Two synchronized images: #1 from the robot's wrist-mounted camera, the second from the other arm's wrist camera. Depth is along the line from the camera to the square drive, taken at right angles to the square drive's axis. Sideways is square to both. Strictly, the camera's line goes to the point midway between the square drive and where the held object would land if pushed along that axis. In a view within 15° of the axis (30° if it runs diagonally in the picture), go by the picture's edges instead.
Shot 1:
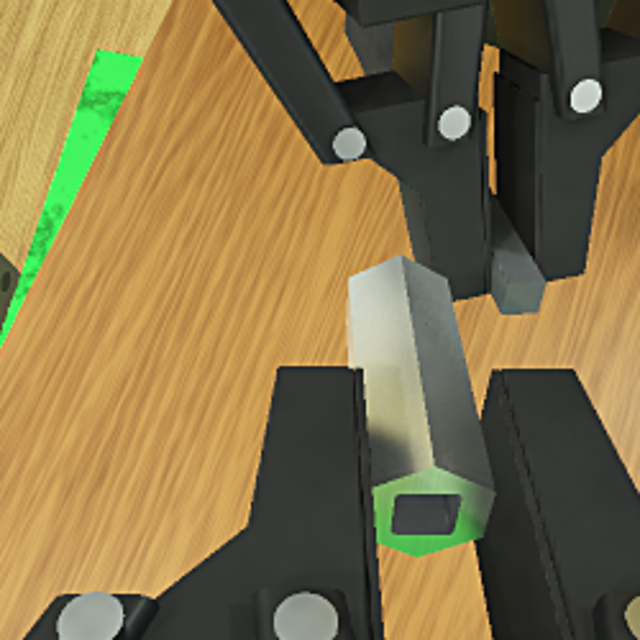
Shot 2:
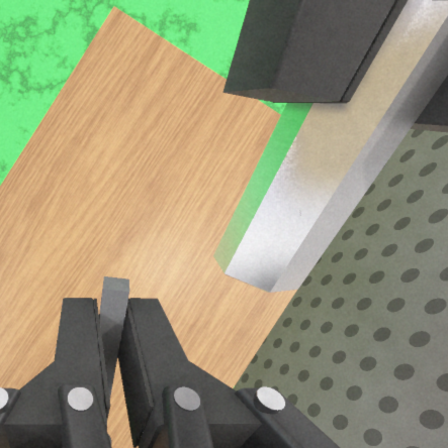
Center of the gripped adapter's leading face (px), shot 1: (395, 299)
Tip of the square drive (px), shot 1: (523, 298)
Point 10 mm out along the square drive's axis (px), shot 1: (545, 339)
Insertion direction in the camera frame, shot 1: [-0.13, -0.68, 0.72]
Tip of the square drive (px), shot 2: (116, 283)
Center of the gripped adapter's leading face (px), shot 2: (252, 273)
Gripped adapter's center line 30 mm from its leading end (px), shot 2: (364, 80)
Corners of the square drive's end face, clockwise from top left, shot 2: (103, 276), (129, 279), (129, 292), (102, 288)
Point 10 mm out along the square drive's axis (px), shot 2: (122, 245)
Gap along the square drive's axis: 10.8 mm
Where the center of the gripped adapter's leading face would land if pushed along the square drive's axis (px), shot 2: (233, 319)
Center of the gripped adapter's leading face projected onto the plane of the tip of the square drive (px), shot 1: (379, 255)
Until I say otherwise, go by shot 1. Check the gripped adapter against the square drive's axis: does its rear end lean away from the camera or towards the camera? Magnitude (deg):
Towards, 4°
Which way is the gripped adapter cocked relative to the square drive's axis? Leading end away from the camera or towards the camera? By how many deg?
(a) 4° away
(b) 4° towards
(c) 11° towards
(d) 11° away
a
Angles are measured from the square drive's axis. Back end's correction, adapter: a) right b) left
a
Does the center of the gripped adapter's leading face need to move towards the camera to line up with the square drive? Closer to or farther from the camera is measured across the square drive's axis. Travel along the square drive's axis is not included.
No
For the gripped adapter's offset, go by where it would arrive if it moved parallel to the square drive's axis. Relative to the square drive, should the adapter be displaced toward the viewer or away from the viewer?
Away from the viewer
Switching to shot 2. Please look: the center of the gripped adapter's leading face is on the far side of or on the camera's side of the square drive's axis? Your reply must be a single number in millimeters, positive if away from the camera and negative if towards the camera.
-3.2
